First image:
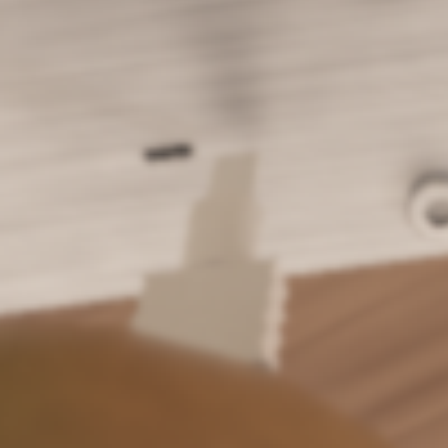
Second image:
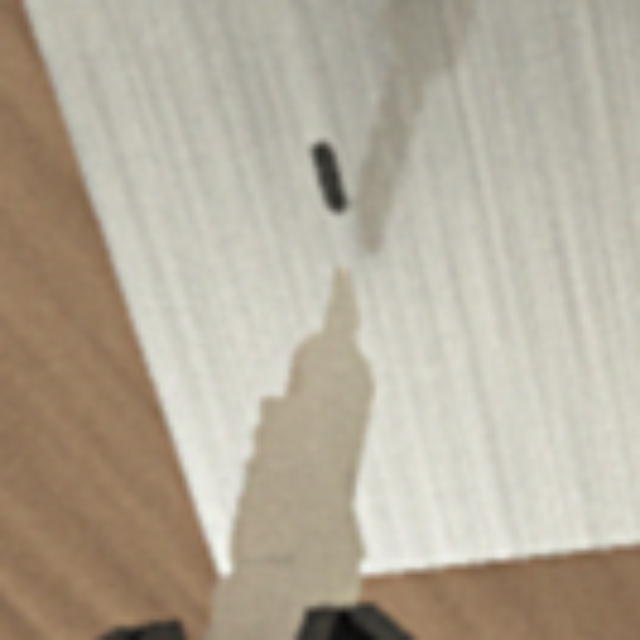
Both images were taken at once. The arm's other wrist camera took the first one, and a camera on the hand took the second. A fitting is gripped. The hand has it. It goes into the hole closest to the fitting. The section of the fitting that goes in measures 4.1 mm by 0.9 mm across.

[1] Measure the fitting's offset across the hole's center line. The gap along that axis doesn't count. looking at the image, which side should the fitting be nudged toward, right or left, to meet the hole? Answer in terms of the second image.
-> left
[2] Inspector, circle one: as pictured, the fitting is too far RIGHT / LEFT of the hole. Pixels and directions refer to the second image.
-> Right
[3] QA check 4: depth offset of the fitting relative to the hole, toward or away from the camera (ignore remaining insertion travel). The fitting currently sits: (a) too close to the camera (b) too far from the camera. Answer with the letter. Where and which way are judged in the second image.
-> b
